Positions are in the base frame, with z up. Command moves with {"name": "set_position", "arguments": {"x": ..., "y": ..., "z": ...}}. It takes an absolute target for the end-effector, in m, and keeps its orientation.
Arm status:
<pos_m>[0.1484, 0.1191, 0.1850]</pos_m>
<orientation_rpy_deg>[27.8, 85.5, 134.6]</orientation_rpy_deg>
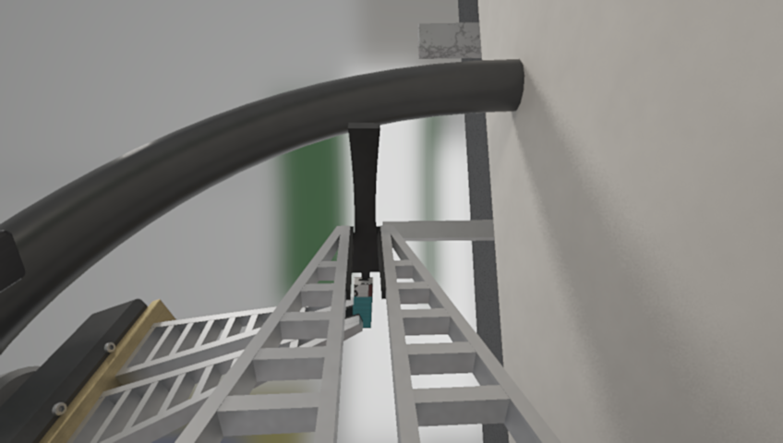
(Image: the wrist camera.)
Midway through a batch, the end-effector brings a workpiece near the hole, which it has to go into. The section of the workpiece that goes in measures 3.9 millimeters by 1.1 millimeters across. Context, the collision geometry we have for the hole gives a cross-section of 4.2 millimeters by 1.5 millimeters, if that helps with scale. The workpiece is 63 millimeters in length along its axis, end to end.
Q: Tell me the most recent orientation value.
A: [27.8, 85.5, 134.6]
